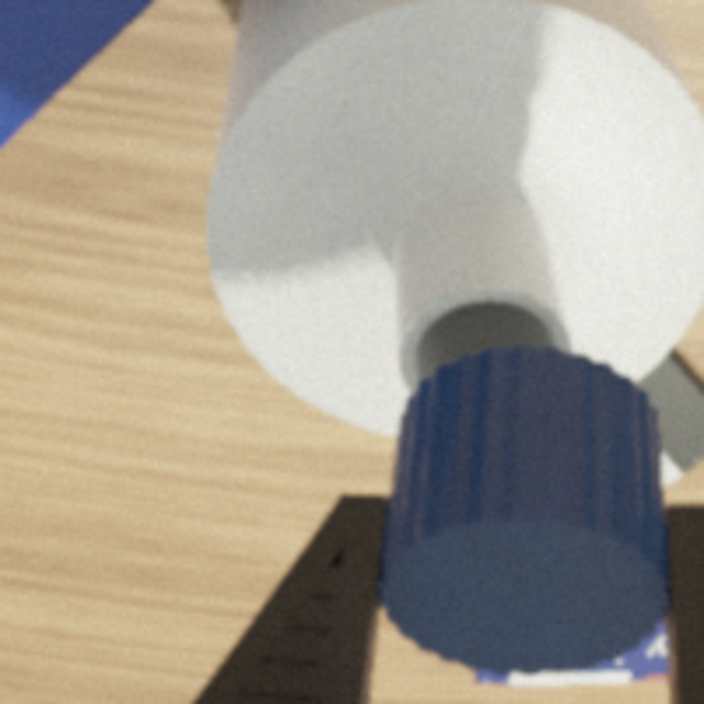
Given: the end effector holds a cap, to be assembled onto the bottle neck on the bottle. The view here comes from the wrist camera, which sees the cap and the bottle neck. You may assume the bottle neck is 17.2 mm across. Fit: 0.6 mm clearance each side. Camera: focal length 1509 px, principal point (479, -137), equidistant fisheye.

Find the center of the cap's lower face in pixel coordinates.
(529, 434)
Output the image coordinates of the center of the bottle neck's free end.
(486, 359)
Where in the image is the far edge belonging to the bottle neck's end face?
(497, 425)
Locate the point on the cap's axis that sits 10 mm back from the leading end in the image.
(526, 520)
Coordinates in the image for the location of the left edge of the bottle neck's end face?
(399, 372)
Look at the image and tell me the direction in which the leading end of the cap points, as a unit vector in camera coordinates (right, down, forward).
[0.05, -0.46, 0.88]
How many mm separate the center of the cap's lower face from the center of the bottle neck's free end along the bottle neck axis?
13.2 mm
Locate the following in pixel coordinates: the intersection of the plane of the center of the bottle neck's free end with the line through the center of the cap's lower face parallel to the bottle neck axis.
(514, 352)
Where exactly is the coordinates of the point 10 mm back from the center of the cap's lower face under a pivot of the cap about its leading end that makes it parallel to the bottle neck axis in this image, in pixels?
(542, 504)
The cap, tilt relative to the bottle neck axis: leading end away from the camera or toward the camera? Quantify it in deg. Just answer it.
toward, 10 degrees
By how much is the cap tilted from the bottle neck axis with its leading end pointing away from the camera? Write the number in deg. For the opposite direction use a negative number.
-10
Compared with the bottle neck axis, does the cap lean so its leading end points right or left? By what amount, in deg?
right, 9 degrees
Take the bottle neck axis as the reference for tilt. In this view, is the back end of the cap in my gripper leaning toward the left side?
Yes
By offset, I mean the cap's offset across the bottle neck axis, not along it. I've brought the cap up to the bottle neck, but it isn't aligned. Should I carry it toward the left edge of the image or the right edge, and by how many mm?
The left edge, 2.9 mm
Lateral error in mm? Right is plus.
2.9 mm
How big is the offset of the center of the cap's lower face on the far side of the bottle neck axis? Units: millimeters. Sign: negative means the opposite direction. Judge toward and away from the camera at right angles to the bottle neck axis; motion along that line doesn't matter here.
-0.3
